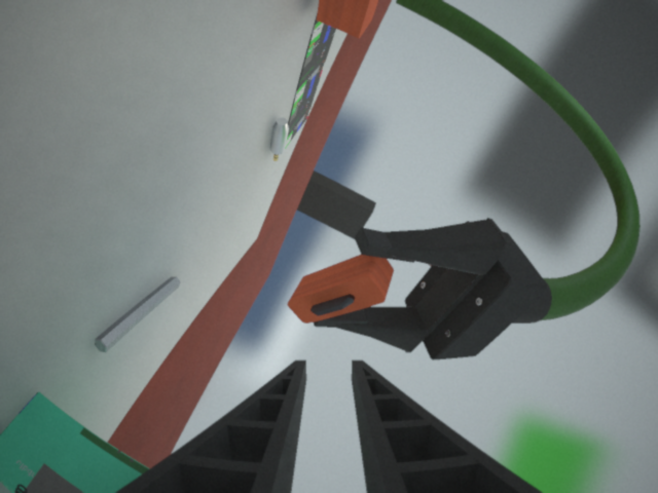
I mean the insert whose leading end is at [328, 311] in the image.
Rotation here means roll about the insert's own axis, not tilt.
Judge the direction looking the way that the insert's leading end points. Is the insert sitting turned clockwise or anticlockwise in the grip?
Anticlockwise
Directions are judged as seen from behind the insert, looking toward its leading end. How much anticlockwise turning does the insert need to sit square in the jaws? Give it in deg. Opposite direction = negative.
-30
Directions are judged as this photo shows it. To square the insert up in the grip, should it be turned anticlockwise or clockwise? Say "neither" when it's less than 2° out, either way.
Anticlockwise
